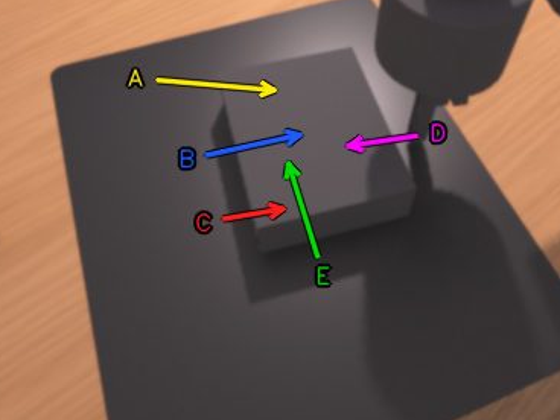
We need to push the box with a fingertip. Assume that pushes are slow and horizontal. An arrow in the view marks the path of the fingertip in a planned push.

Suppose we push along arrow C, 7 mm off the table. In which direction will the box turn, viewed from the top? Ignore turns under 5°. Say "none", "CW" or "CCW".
CCW
